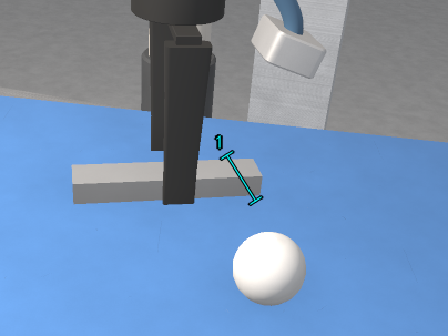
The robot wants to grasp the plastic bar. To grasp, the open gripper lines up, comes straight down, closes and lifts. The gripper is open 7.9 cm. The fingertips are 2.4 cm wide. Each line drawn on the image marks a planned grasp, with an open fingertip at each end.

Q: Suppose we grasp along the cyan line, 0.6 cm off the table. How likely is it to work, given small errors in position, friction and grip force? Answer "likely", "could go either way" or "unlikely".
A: likely
